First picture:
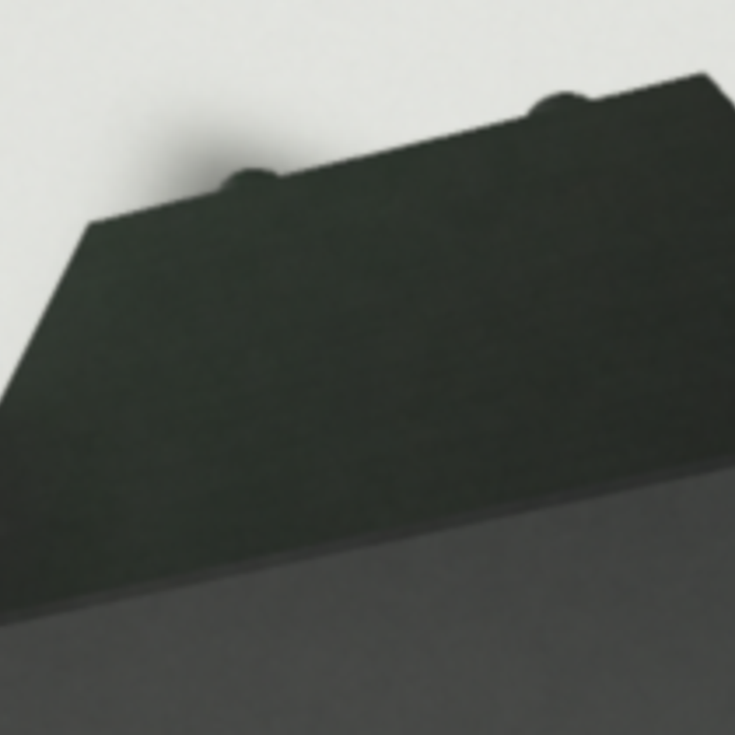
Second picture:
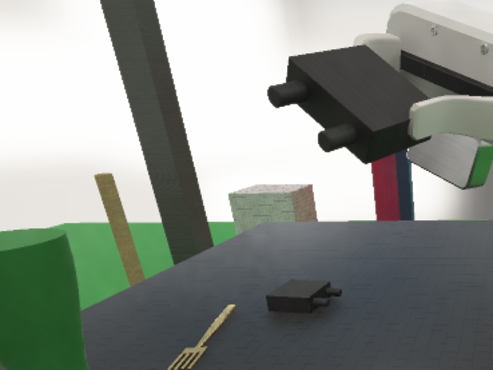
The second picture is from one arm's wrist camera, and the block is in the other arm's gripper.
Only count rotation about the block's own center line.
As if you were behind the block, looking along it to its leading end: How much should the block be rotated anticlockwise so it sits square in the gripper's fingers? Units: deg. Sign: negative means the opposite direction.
-17
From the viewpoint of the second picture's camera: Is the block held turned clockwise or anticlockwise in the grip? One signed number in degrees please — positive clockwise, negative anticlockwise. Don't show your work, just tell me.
17
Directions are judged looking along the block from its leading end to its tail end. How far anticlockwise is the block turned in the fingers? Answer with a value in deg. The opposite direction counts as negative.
-17
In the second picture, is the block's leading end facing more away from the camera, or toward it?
Toward
